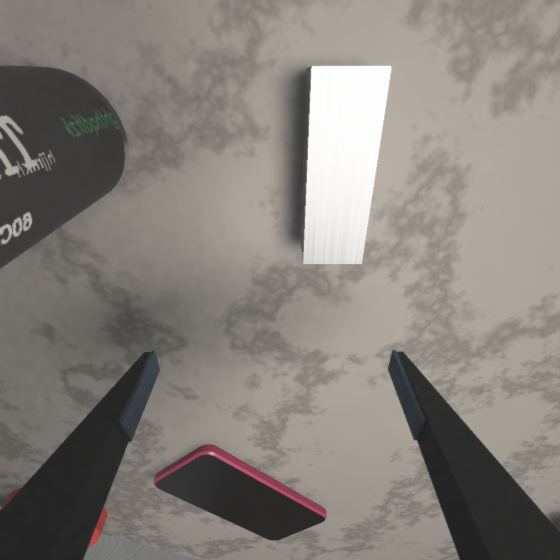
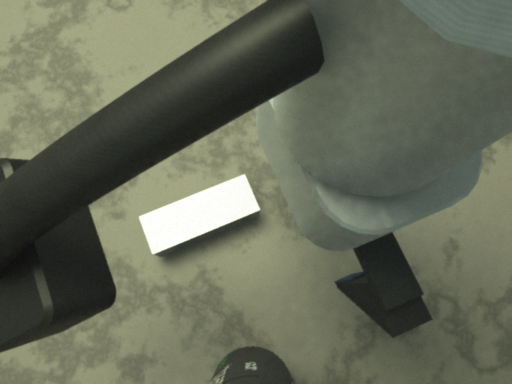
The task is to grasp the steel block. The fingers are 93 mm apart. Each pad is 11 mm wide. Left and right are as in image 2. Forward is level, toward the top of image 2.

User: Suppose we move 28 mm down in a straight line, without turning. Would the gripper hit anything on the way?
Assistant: No.
